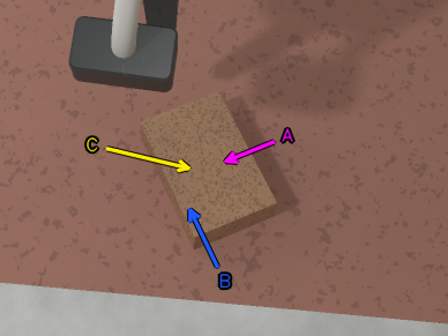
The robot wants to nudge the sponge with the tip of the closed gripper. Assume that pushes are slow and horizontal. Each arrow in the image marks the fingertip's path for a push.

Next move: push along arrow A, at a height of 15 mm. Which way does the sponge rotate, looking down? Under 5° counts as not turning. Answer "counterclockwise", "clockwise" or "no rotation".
no rotation

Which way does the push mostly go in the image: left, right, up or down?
left
